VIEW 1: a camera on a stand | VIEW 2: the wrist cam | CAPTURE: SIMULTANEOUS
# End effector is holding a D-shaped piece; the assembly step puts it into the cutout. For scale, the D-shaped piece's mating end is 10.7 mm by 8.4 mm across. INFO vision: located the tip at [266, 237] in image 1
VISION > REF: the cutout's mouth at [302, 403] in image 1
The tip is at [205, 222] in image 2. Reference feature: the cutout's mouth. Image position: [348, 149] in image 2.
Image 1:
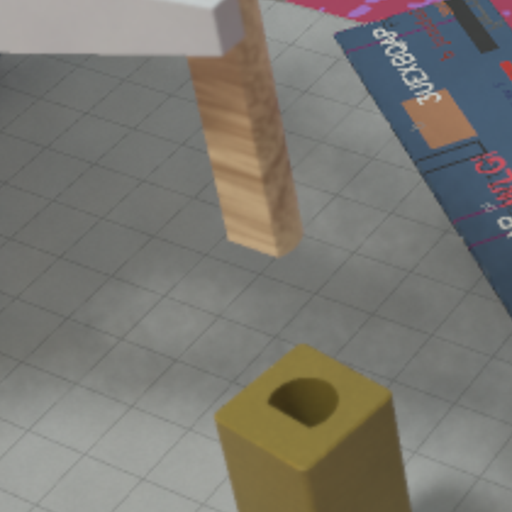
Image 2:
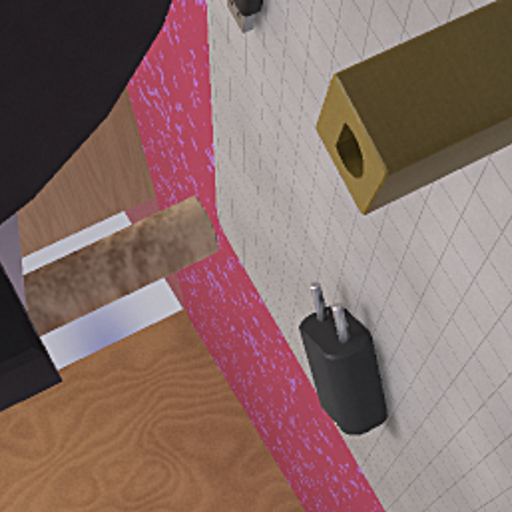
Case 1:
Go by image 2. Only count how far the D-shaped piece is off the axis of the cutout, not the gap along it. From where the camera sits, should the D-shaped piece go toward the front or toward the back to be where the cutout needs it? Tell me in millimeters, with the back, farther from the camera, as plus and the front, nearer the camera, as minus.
+3.1 mm
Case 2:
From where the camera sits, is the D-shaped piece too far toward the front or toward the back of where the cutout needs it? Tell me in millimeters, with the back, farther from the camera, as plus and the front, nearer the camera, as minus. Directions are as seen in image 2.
-3.1 mm
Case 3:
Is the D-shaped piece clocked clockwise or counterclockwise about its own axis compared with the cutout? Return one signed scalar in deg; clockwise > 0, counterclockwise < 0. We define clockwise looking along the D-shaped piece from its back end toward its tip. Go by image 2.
-9
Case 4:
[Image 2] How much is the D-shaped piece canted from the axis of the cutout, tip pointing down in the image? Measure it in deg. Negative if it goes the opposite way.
0
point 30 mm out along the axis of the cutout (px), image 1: [270, 252]
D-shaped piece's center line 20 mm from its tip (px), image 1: [242, 125]
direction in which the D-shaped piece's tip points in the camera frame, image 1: [0.08, 0.76, 0.64]
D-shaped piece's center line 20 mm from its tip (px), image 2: [100, 272]
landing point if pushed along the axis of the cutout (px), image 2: [355, 151]
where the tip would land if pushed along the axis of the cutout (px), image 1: [298, 389]
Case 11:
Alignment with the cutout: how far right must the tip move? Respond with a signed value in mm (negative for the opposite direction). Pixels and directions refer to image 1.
0.2
